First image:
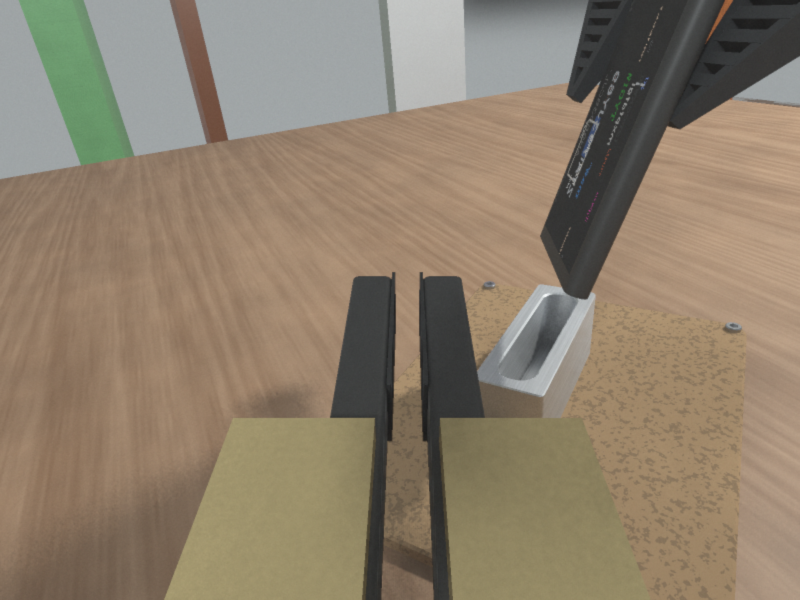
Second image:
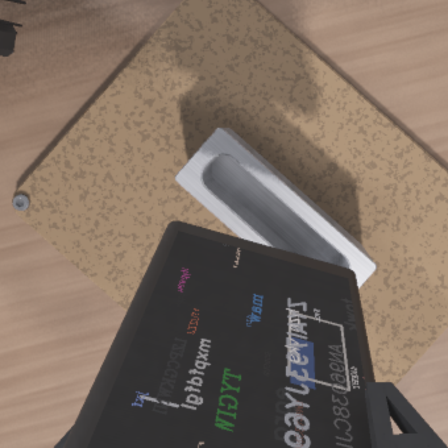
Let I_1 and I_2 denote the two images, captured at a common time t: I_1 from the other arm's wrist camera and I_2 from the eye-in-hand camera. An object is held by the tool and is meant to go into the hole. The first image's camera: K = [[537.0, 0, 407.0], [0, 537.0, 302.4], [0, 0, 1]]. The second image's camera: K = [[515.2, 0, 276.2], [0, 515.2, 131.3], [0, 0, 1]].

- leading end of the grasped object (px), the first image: [560, 263]
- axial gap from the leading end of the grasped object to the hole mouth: 28.3 mm
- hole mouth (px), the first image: [540, 330]
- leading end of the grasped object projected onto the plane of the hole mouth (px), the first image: [556, 334]
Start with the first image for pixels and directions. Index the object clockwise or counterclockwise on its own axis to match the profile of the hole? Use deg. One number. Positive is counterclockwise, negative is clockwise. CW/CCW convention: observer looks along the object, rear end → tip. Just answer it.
-24
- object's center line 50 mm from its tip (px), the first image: [624, 111]
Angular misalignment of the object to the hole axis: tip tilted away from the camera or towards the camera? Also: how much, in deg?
towards, 7°
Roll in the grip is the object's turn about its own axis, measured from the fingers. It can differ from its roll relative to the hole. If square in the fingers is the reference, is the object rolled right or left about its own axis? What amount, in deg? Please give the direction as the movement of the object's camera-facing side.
left, 18°
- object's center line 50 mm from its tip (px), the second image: [244, 403]
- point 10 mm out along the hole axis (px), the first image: [541, 307]
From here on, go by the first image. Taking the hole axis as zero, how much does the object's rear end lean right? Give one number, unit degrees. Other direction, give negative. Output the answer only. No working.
18
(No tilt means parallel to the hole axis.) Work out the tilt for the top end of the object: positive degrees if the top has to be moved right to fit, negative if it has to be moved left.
-18°
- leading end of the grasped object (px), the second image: [261, 256]
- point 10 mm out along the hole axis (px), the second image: [275, 228]
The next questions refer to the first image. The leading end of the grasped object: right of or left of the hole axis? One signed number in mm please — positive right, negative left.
5.6
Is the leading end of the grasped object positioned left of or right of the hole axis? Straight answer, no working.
right
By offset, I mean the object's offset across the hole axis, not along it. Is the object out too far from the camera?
No
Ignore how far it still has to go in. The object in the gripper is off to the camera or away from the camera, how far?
To the camera, 1.5 mm.
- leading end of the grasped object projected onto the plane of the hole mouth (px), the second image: [264, 235]
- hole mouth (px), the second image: [275, 222]
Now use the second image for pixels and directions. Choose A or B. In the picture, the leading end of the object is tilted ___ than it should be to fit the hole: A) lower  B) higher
B
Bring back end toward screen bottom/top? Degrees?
Toward screen top, 19°
